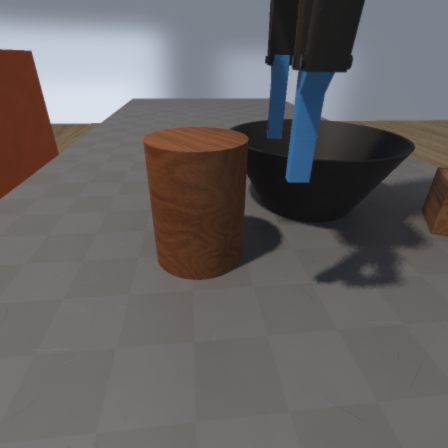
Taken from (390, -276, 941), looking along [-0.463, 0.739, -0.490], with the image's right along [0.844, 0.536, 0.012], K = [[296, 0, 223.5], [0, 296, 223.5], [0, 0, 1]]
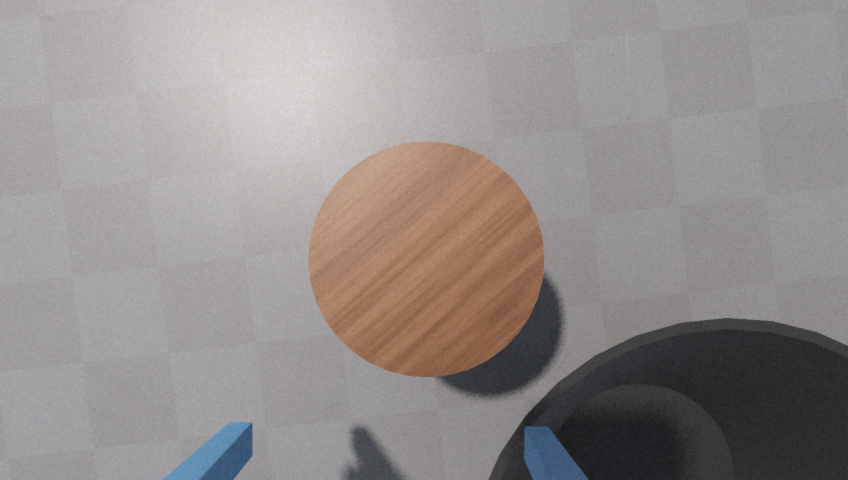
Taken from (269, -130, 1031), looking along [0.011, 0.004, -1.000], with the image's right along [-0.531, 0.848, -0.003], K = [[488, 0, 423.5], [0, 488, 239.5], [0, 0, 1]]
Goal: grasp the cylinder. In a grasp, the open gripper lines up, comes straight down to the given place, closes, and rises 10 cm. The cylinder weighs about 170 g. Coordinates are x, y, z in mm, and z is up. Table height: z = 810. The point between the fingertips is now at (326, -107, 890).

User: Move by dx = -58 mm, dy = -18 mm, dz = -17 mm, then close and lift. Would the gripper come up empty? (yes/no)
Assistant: no

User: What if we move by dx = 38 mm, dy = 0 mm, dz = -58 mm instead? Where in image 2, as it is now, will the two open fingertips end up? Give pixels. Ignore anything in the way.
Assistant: (254, 457) and (446, 459)

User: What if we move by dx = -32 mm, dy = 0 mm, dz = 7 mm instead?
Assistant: (304, 352) and (591, 356)

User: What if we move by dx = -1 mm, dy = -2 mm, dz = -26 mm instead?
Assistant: (276, 402) and (506, 405)

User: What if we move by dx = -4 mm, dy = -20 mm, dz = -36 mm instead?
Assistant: (245, 360) and (463, 363)

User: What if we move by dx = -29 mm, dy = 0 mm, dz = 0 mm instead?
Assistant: (305, 354) and (578, 358)

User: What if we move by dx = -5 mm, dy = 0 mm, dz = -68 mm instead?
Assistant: (314, 363) and (498, 365)
